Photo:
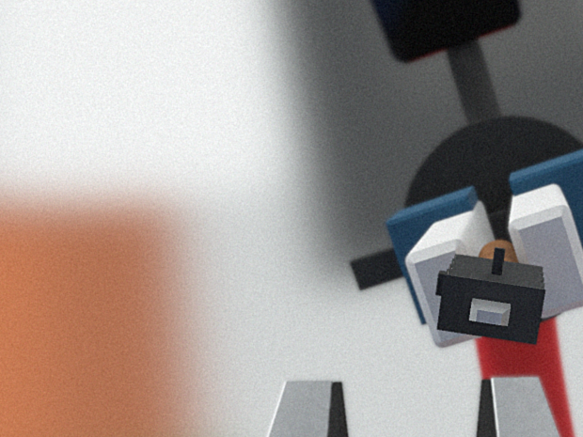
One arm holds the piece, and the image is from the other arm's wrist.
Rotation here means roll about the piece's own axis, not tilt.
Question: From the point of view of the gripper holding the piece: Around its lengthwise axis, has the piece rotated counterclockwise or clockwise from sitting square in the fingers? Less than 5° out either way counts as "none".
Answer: Counterclockwise

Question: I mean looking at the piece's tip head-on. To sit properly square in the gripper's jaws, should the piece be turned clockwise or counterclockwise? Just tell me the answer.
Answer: Counterclockwise

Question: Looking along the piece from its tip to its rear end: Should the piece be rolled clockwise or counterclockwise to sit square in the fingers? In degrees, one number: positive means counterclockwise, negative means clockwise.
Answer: 26.3
